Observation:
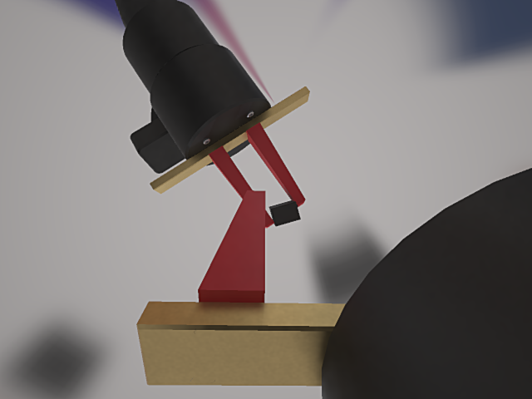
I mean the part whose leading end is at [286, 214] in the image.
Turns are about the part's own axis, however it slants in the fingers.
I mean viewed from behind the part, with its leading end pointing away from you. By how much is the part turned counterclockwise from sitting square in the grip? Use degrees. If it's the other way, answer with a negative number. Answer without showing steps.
18

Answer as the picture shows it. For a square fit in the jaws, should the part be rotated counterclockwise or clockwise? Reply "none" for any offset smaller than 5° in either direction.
Counterclockwise

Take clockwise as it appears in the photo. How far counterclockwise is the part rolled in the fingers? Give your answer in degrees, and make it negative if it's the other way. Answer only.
-18

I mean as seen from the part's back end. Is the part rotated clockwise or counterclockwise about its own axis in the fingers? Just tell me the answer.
Counterclockwise
